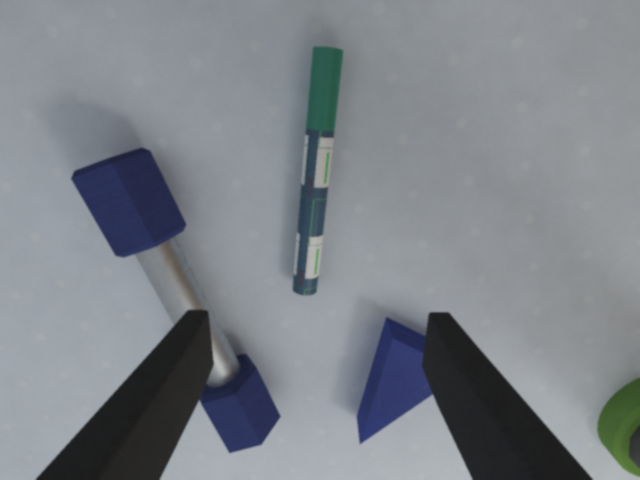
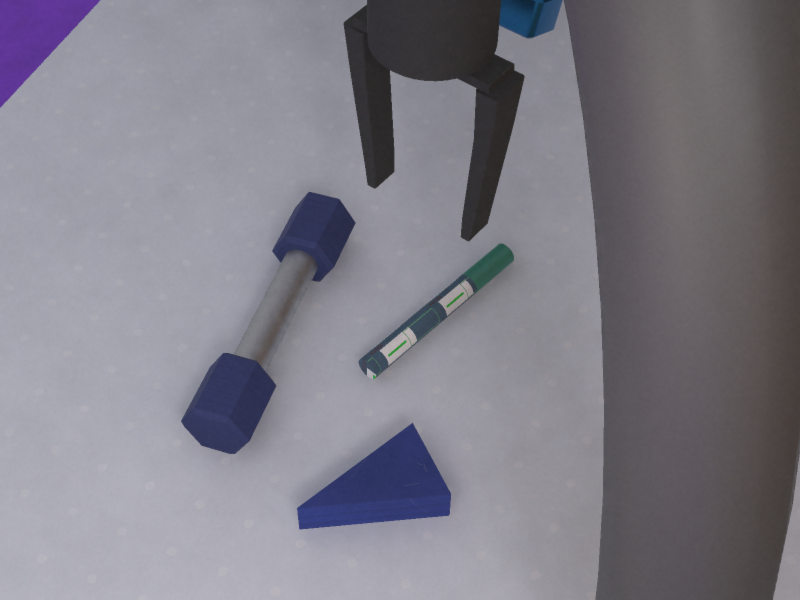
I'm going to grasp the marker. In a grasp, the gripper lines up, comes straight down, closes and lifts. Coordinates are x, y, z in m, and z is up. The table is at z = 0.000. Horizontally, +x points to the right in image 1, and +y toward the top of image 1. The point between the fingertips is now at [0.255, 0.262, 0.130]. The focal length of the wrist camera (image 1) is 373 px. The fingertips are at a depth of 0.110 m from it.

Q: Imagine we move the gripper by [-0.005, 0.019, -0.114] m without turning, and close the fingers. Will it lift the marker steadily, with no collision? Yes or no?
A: No

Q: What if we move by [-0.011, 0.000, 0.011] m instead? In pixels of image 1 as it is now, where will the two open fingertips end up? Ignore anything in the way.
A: [160, 363] and [396, 365]

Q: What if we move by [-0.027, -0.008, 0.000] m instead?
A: [125, 360] and [334, 362]

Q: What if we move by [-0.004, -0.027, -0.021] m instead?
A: [223, 368] and [392, 370]

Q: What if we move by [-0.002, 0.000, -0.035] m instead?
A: [232, 285] and [396, 286]

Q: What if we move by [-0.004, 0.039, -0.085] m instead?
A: [244, 163] and [377, 164]

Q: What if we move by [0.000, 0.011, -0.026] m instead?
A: [229, 267] and [408, 269]

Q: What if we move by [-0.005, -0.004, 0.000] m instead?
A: [196, 350] and [407, 352]

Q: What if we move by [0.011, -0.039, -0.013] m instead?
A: [261, 408] and [434, 410]
